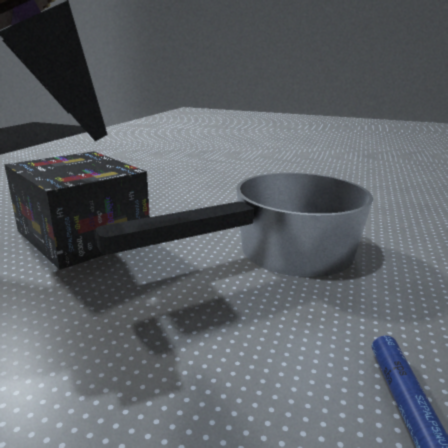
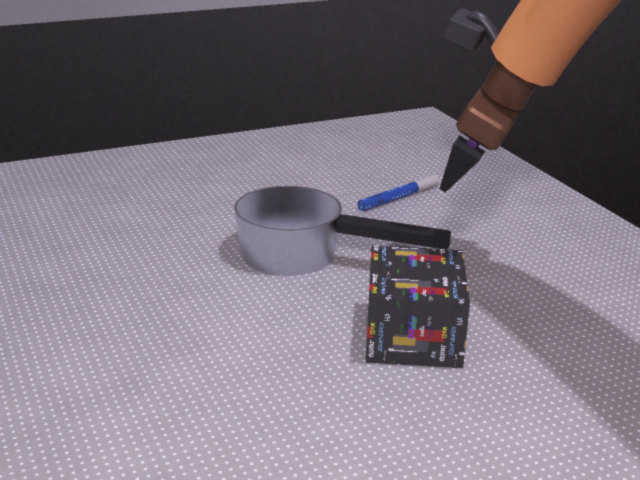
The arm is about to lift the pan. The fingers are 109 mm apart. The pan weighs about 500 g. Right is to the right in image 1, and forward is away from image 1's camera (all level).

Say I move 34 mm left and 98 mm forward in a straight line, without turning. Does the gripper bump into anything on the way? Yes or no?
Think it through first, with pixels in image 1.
Path of the gripper's tip: (84, 122) to (81, 104)
Height above the table: 136 mm to 136 mm
Nothing is in the way.
Answer: No
